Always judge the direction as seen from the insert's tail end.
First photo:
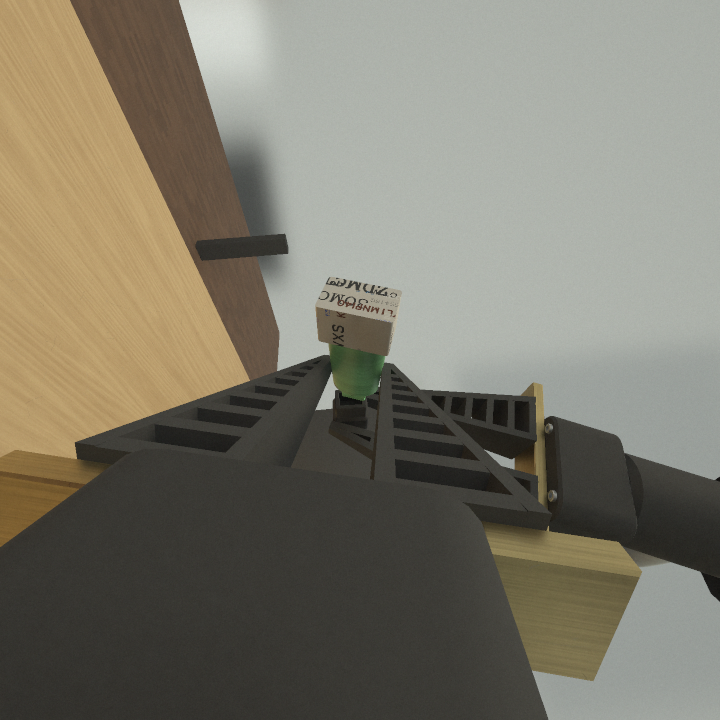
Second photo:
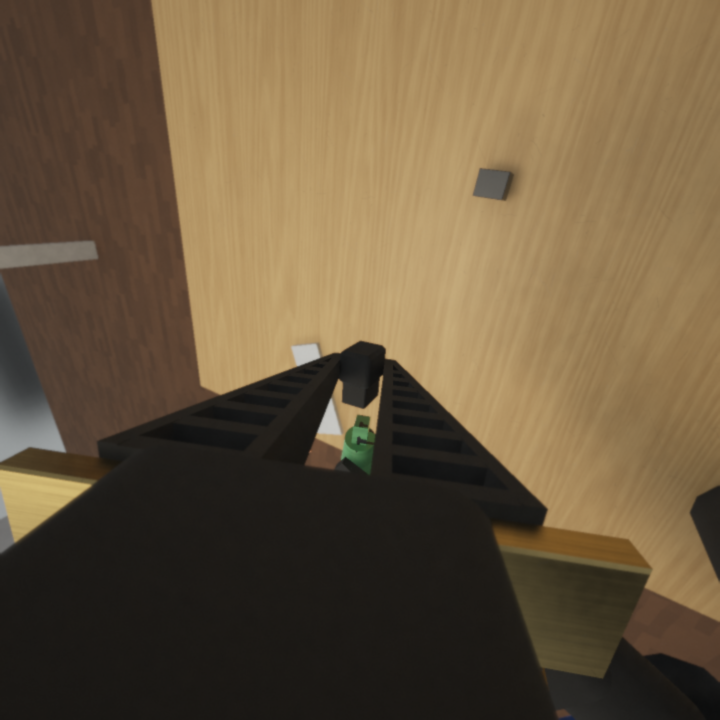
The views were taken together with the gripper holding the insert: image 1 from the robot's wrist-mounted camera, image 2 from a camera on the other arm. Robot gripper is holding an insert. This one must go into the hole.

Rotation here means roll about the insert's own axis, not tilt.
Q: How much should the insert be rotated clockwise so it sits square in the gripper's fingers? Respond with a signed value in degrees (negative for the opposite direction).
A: -7
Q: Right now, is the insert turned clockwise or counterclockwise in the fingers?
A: clockwise
